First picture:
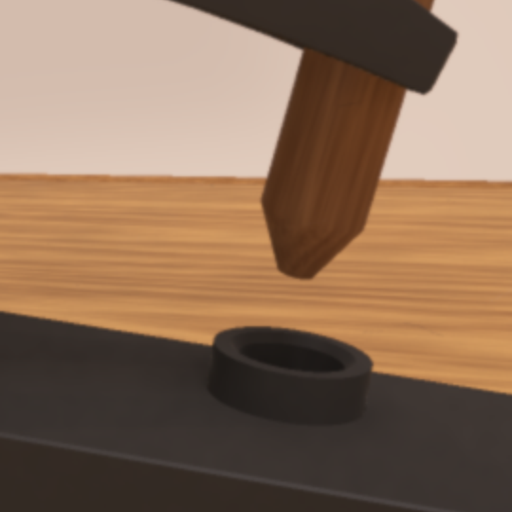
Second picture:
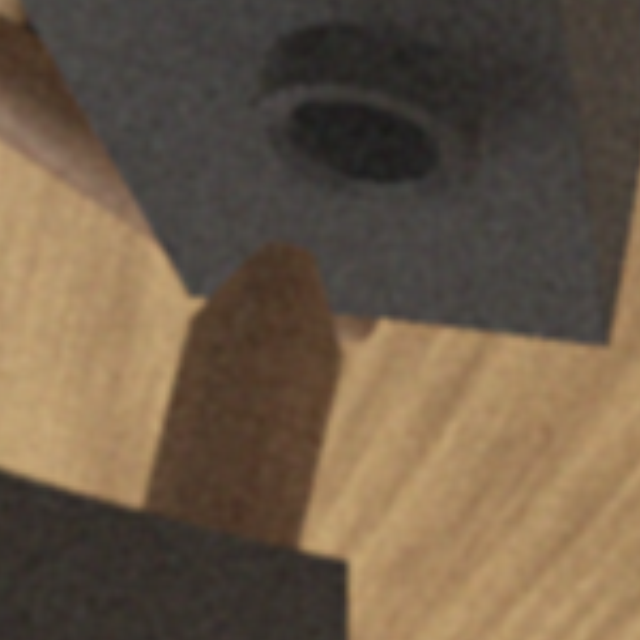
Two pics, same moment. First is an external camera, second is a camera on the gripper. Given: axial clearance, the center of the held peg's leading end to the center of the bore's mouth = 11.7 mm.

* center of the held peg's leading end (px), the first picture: (294, 273)
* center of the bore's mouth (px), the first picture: (292, 351)
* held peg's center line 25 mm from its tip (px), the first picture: (348, 92)
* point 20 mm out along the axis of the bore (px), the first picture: (315, 209)
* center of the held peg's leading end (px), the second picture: (288, 252)
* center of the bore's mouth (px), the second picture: (359, 152)
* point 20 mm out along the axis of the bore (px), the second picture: (309, 346)
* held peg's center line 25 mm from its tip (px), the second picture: (221, 522)
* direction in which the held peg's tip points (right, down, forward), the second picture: [0.23, -0.96, 0.15]
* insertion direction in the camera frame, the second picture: [0.23, -0.94, 0.27]
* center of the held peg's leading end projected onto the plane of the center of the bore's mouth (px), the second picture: (318, 141)
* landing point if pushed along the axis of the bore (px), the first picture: (281, 357)
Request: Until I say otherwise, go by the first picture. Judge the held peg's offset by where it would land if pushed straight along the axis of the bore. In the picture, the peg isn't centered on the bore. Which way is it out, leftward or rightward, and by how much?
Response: Leftward, 1 mm
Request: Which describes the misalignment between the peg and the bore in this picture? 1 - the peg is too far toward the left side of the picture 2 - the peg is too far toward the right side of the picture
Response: 1
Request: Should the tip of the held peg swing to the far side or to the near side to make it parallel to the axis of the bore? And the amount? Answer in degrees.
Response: near side, 1°
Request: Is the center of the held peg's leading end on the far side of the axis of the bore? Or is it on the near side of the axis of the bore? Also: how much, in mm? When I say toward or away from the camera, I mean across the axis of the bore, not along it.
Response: near side, 4 mm
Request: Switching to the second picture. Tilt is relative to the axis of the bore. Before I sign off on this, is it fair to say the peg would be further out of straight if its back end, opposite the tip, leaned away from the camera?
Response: Yes
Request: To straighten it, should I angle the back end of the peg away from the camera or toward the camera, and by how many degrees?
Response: Toward the camera, 7 degrees
